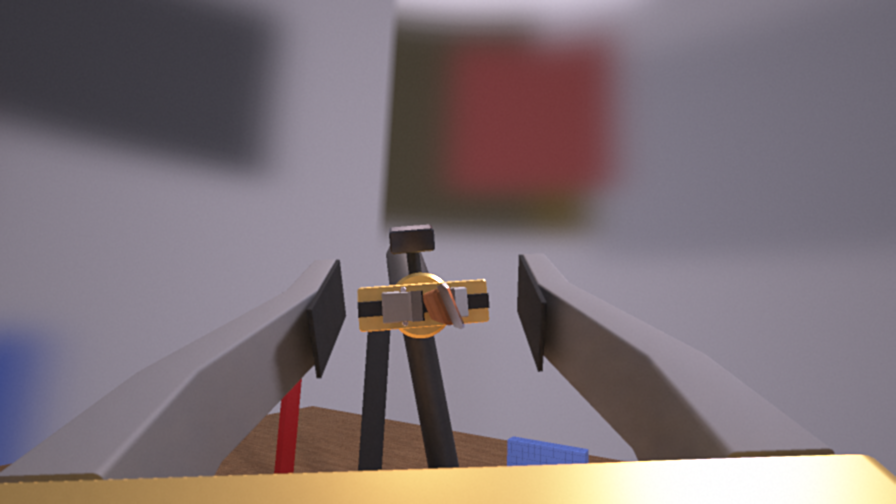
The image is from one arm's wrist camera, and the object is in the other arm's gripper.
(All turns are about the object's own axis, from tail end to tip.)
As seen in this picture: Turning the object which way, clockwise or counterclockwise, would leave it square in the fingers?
clockwise
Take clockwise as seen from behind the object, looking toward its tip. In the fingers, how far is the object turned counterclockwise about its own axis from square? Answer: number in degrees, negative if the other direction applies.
-19
